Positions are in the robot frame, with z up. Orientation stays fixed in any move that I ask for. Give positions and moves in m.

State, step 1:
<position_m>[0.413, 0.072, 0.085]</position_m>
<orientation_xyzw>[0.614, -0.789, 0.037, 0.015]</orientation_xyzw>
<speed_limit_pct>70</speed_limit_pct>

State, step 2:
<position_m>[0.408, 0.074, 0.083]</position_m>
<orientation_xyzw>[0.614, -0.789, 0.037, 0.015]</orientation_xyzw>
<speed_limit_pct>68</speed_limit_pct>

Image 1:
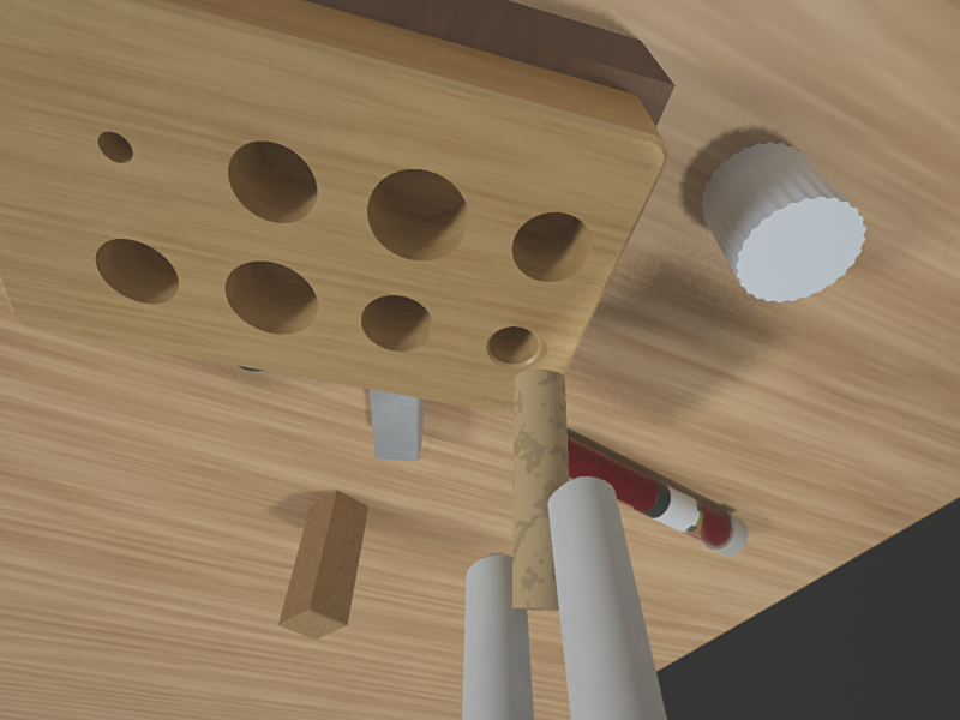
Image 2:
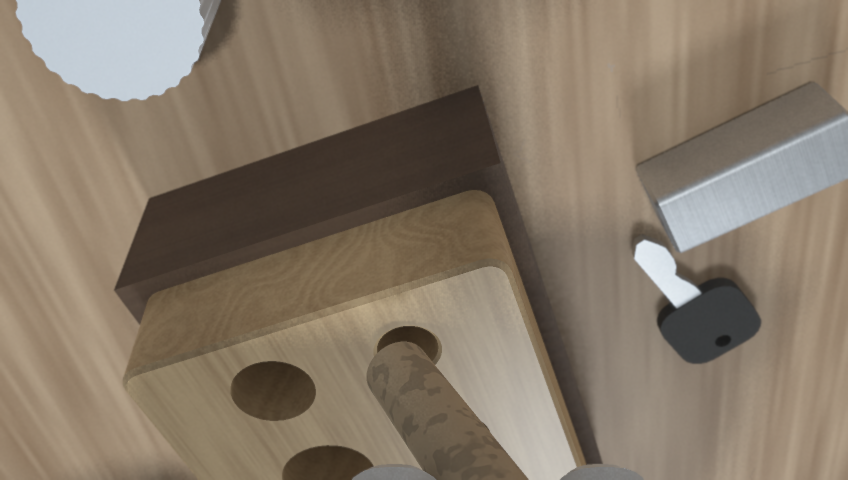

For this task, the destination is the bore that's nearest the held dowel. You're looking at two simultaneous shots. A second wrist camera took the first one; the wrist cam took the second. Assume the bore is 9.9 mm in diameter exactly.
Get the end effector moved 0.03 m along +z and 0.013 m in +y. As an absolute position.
[0.408, 0.087, 0.113]

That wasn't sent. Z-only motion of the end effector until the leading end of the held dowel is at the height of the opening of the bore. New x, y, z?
[0.408, 0.074, 0.075]
